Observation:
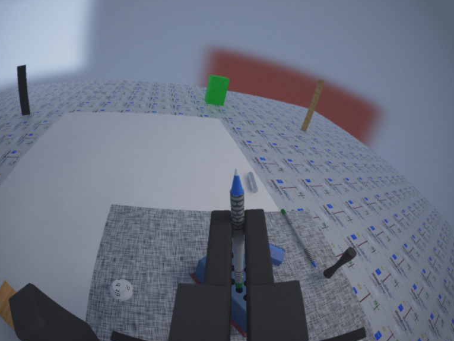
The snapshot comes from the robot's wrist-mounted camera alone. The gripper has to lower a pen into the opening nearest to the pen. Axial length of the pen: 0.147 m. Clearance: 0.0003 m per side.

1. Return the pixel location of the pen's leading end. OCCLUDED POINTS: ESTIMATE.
[238, 285]

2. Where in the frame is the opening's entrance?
[239, 289]

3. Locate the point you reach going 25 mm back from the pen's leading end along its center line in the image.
[238, 275]

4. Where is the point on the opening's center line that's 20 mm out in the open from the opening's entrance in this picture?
[244, 283]

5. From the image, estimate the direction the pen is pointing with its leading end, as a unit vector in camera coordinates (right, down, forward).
[0.08, 0.84, 0.54]

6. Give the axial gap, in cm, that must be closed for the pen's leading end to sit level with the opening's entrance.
Can't tell exactly from this far: about 0 to 1.9 cm. A closer look would help.

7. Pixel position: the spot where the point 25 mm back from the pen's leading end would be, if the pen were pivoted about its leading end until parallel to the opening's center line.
[246, 275]

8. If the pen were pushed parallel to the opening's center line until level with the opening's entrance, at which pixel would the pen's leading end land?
[235, 288]

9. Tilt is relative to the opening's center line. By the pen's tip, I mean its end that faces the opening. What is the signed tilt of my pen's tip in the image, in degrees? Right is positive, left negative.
17°

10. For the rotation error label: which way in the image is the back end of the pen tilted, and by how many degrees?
Left, 17°
